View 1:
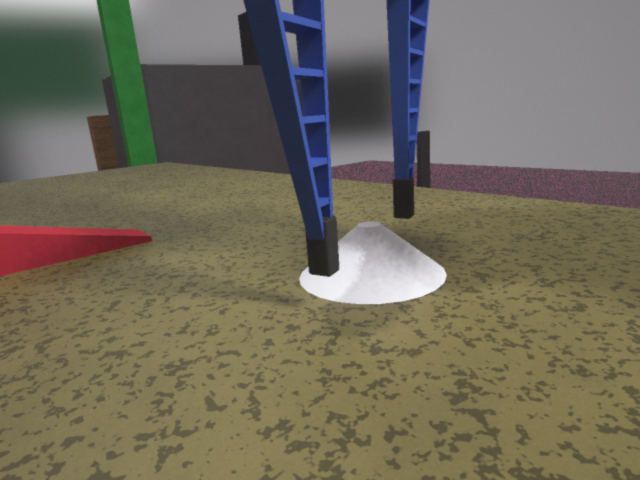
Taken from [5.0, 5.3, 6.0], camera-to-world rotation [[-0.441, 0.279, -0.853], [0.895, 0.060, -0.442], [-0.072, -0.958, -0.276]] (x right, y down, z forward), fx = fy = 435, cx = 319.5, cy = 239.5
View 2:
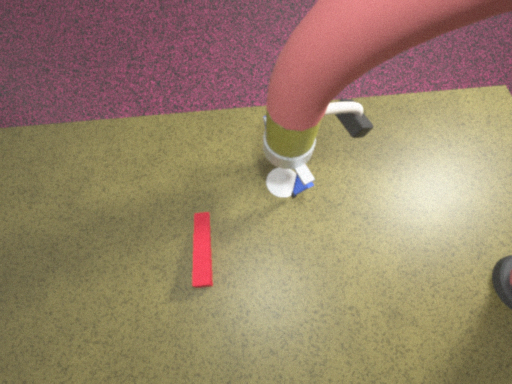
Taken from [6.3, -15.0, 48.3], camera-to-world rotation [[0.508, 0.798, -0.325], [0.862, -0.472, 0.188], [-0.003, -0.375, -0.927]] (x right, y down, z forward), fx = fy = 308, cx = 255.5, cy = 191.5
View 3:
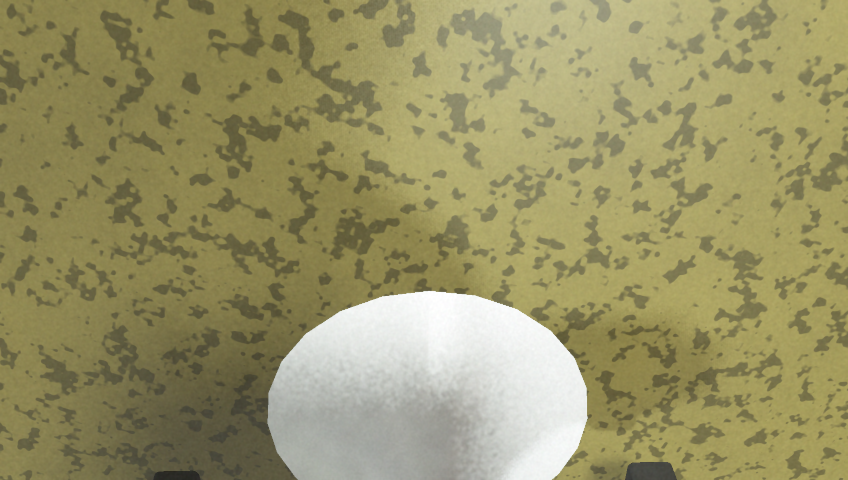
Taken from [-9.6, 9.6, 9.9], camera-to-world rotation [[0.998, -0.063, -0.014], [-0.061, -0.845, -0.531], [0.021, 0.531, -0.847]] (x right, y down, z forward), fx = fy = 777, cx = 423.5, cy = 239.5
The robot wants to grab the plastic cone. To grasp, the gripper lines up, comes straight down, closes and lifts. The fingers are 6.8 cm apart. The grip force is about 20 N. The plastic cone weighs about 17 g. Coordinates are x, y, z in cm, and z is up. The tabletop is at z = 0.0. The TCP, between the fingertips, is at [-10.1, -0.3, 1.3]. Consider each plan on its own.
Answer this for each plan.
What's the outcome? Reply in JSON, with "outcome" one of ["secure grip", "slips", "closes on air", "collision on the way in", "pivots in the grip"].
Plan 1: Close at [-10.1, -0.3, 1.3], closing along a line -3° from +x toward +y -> {"outcome": "slips"}
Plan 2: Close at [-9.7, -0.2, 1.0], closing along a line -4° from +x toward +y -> {"outcome": "slips"}
